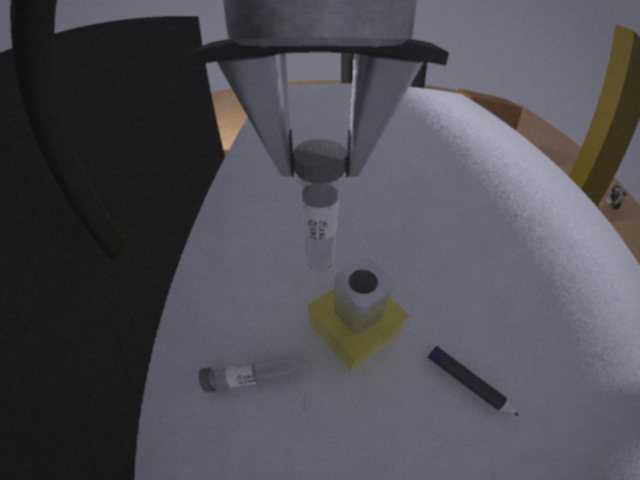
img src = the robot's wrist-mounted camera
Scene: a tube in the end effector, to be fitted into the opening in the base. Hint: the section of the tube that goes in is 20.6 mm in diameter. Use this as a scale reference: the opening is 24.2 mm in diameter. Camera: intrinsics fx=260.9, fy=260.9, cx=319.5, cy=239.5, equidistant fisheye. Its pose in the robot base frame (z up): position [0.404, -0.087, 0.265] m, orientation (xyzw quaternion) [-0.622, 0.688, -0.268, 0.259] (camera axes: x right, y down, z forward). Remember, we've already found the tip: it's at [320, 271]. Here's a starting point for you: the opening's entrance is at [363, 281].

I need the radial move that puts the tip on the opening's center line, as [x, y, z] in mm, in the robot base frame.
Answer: [-7.5, -34.0, 0.0]

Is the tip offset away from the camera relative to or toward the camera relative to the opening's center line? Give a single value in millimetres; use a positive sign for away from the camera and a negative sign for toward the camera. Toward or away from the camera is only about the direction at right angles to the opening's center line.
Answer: 0.5

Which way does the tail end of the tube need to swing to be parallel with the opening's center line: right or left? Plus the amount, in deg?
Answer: Left, 2 degrees

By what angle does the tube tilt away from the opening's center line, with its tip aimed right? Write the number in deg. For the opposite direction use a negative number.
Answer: -2

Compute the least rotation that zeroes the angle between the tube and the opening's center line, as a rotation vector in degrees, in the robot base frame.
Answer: [-1, 6, 0]

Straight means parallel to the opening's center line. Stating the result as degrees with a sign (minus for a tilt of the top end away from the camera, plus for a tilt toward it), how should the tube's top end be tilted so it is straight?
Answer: -6°

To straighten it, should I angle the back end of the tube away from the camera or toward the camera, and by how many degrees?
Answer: Away from the camera, 6 degrees
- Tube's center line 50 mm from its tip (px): [320, 230]
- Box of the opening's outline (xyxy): [348, 269, 377, 294]
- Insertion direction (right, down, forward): [0.02, 0.69, 0.72]
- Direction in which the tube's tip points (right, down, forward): [0.00, 0.62, 0.79]
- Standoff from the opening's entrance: 8.5 mm
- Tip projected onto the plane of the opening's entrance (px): [320, 277]
